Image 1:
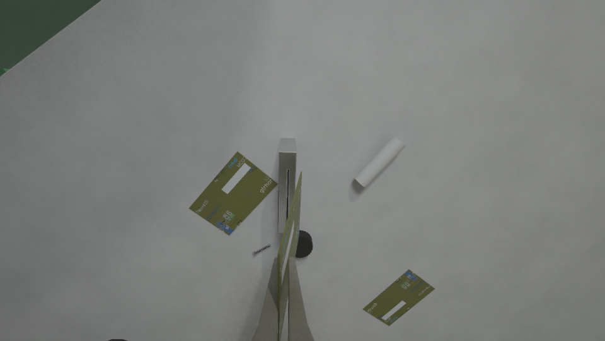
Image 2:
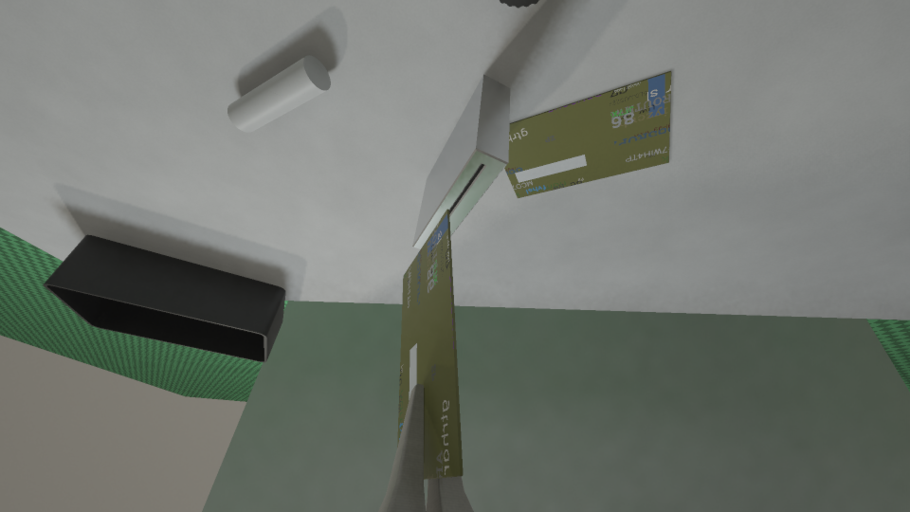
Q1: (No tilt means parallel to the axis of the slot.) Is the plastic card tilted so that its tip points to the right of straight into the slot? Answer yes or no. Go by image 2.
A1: no
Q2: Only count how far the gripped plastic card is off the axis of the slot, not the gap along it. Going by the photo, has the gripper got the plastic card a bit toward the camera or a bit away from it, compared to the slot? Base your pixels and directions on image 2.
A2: A bit away from the camera, 5 mm.
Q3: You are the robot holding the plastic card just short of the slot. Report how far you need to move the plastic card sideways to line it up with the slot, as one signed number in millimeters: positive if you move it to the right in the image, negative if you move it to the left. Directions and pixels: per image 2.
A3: +11 mm
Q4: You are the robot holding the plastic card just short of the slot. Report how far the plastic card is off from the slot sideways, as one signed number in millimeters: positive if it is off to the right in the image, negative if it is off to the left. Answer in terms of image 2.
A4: -11 mm
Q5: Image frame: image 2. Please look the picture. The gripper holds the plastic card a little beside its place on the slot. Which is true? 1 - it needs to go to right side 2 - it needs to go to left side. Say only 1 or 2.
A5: 1
